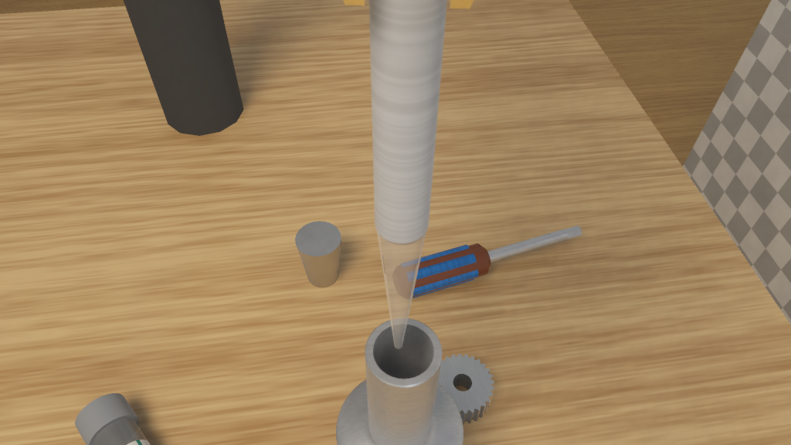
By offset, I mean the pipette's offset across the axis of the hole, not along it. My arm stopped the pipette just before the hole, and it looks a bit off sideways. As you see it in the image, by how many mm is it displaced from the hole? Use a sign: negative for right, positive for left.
+1.6 mm

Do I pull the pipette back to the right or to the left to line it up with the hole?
right
